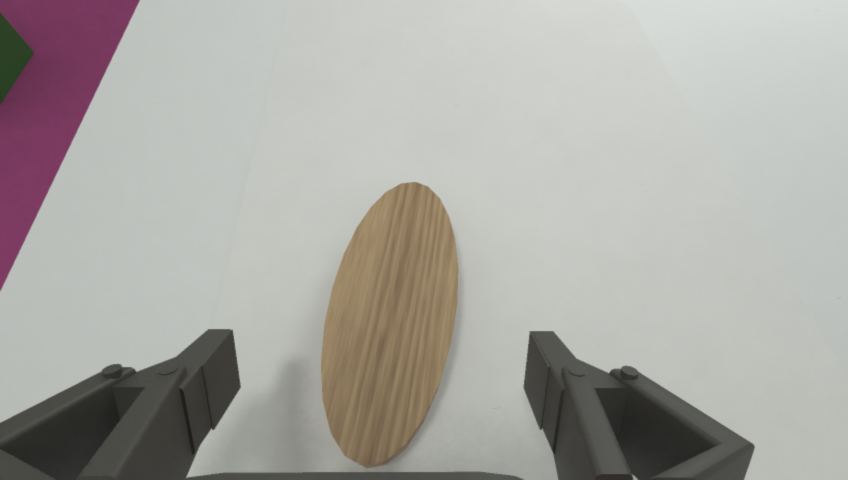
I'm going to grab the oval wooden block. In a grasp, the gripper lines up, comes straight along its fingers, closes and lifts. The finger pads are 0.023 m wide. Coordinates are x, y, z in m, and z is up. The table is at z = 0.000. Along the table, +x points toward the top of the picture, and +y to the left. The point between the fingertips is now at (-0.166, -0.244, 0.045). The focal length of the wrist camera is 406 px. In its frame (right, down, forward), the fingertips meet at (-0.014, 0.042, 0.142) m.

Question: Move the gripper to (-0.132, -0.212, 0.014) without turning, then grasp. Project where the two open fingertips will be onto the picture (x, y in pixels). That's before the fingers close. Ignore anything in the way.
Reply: (209, 302) and (432, 304)

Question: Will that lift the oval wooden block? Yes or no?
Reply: No
